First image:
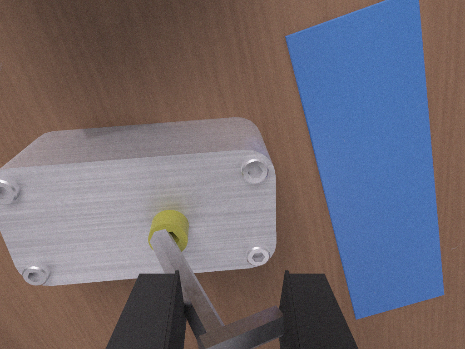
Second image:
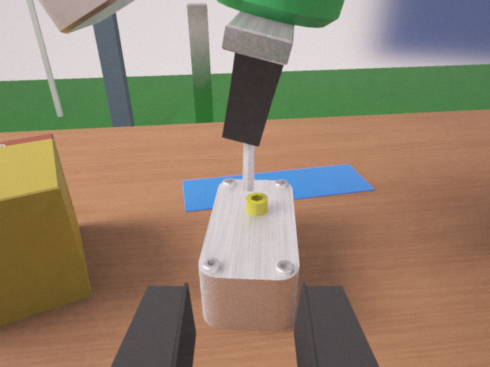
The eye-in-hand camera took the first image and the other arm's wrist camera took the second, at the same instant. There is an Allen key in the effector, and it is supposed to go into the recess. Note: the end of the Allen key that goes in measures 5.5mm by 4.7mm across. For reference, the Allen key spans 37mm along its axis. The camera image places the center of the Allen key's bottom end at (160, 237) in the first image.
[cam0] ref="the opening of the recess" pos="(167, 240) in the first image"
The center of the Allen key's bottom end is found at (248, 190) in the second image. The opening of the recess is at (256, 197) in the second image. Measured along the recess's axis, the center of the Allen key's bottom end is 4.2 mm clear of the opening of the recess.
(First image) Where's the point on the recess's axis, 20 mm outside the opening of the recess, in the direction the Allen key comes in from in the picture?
(158, 299)
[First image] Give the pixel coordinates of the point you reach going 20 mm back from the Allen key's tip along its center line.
(189, 291)
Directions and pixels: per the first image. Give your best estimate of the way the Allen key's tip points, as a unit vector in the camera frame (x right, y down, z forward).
[-0.44, -0.37, 0.82]
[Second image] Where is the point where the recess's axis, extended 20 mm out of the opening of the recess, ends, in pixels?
(257, 158)
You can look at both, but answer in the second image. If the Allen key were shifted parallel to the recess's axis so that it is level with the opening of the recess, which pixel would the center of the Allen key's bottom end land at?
(248, 198)
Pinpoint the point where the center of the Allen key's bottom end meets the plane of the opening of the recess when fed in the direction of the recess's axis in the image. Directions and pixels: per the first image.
(162, 227)
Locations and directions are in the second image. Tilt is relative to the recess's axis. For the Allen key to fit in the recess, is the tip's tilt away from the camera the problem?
No
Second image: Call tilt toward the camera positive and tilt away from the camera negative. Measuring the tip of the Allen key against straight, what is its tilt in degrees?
+23°
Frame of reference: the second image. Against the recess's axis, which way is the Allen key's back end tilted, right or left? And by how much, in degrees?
1° right
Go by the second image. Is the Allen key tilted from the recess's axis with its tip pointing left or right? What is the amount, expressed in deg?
1° left
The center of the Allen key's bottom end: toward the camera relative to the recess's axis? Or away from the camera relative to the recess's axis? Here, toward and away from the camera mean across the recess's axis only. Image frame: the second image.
toward
